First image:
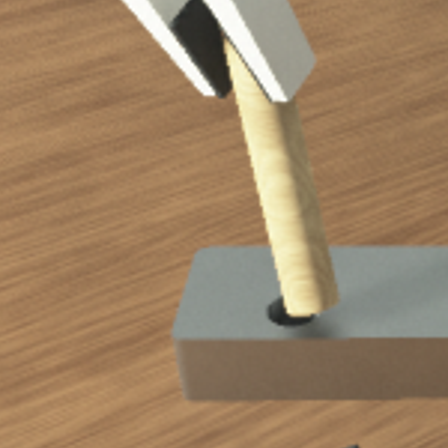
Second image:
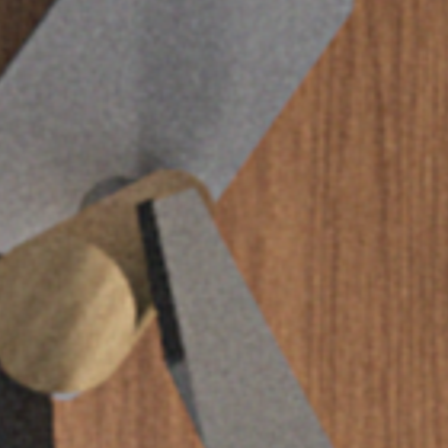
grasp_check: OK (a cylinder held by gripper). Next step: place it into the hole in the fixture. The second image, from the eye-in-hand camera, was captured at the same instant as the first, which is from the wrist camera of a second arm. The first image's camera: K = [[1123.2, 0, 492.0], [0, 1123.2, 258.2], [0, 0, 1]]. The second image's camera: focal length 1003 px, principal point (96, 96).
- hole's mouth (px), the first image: (293, 310)
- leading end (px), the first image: (313, 304)
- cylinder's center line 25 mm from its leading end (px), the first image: (295, 223)
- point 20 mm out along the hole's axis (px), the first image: (288, 255)
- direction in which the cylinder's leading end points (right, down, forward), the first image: [0.16, 0.93, 0.32]
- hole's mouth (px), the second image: (119, 218)
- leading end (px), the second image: (172, 211)
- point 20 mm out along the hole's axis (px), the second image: (137, 237)
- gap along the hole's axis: 6.6 mm
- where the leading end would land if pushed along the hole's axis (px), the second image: (165, 206)
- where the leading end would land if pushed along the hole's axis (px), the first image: (315, 322)
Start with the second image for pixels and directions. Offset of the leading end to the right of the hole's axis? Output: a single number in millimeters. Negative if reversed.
8.8
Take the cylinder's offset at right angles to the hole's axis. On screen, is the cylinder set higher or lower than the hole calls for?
higher
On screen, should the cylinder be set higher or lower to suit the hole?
lower
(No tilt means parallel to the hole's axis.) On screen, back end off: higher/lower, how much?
Higher, 2°
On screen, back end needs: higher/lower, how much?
Lower, 2°
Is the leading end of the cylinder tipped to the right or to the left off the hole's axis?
right
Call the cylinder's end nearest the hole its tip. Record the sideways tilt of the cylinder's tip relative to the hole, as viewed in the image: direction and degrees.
Right, 19°
